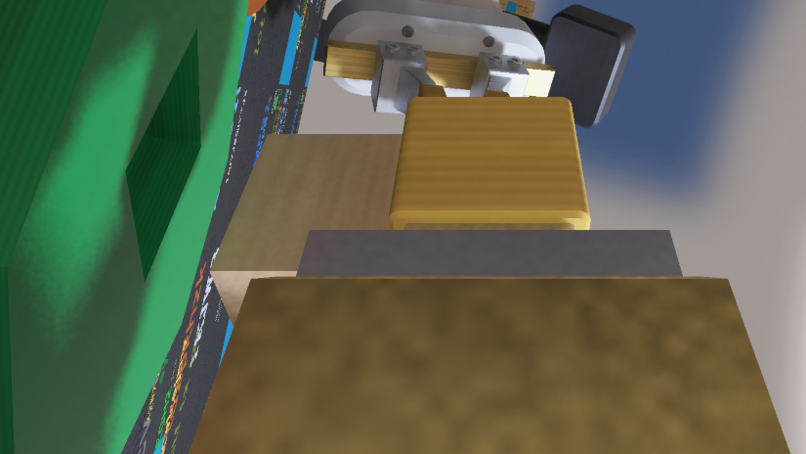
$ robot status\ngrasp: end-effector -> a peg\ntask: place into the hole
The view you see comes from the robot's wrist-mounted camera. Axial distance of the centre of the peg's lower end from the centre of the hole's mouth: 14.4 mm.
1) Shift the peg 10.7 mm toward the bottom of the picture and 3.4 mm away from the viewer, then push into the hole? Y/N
No. That move goes the wrong way. Swing the peg's tail end 10.6° toward the bottom of the picture and 14.2° away from the viewer, pivoting on its tip. Turn it 9.4° anticlockwise, as seen from its tail end. Move the peg 10.7 mm toward the top of the picture and 3.4 mm away from the viewer. Then push it straight in.
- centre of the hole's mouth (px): (170, 156)
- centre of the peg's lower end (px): (264, 260)
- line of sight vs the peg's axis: 71.1°
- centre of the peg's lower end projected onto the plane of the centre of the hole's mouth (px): (142, 239)
